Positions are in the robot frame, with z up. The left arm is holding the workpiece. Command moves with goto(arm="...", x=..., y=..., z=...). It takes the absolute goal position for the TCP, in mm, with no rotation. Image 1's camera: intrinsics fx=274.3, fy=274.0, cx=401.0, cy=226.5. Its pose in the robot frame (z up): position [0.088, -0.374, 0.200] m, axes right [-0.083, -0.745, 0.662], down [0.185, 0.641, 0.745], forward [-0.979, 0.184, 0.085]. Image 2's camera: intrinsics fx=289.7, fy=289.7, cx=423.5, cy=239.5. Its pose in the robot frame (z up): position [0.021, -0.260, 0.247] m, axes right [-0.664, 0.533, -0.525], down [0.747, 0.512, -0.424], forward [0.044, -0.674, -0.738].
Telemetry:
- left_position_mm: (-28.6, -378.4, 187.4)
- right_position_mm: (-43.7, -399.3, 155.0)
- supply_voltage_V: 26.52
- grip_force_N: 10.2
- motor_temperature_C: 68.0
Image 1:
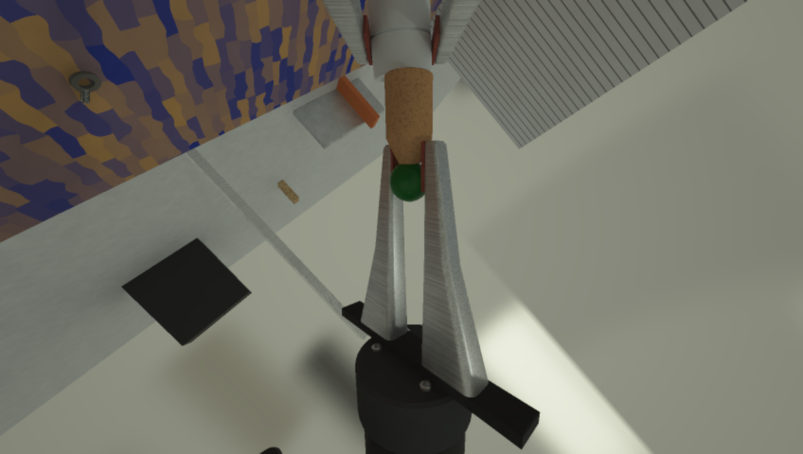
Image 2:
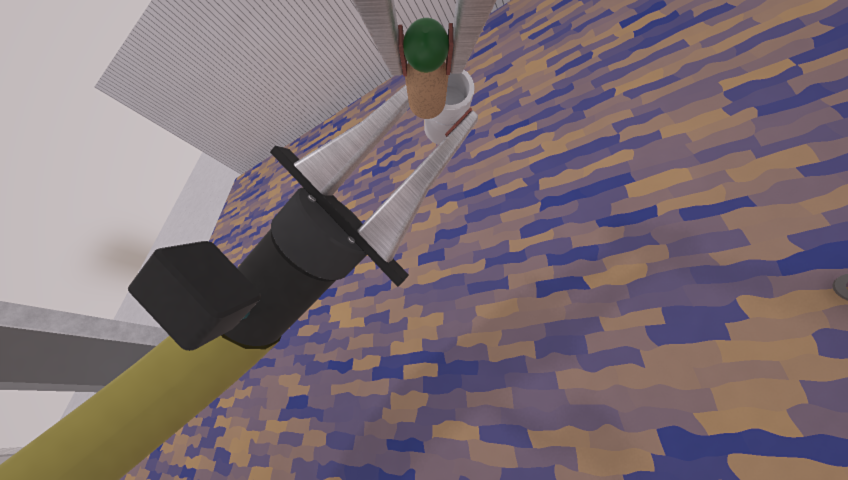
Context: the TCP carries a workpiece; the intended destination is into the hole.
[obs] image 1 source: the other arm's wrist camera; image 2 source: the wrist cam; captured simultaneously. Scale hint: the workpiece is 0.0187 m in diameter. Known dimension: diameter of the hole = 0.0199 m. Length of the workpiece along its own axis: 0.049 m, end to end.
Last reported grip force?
10.2 N
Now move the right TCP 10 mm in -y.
goto(arm="right", x=-43.7, y=-409.3, z=155.0)
